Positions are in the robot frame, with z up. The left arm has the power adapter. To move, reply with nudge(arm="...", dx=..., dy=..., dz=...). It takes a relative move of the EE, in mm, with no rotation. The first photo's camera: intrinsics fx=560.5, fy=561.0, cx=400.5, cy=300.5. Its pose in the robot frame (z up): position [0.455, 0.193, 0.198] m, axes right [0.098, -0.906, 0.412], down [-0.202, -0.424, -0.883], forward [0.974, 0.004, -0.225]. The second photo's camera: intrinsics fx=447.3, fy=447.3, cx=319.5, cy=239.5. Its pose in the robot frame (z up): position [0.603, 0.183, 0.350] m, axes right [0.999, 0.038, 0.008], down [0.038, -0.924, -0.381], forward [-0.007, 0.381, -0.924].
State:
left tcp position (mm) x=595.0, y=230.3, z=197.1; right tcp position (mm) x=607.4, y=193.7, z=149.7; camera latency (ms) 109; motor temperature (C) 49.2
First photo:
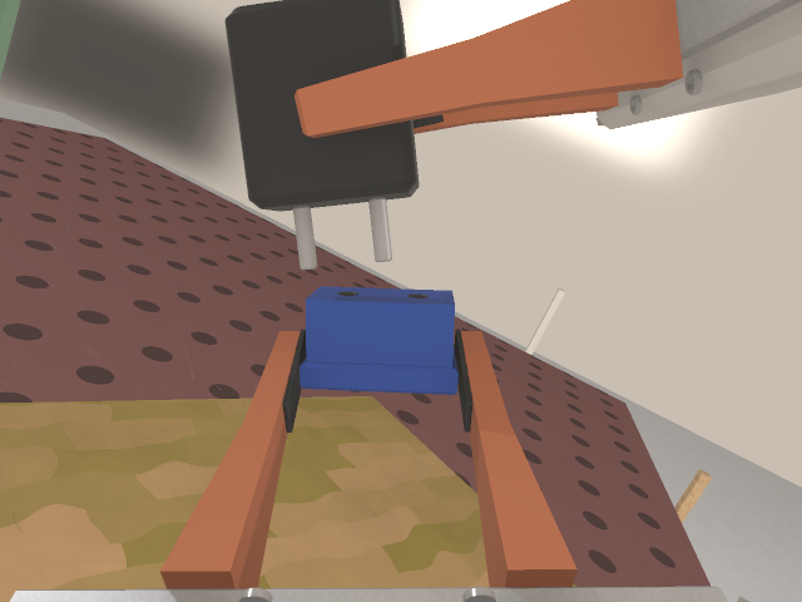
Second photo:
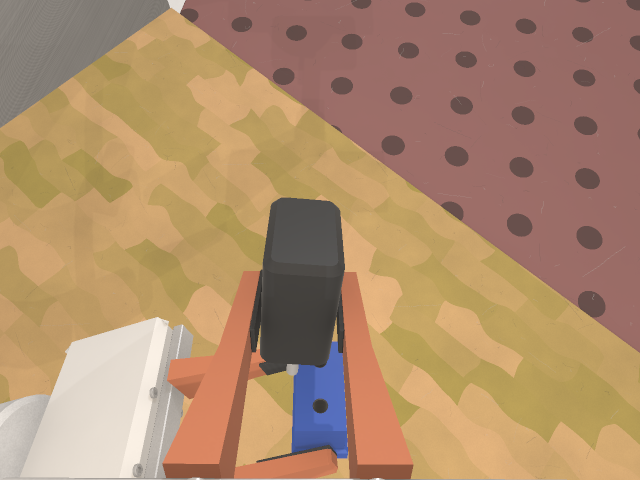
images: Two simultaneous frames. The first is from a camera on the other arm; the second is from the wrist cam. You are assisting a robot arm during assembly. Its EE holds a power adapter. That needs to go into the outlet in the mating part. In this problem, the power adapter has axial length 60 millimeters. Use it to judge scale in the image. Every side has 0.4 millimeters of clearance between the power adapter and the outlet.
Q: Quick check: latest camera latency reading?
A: 109 ms
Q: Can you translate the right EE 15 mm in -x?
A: nudge(arm="right", dx=-15.0, dy=0.0, dz=0.0)
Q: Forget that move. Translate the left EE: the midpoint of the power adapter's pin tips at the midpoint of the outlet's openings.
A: nudge(arm="left", dx=11.2, dy=-11.0, dz=-5.5)
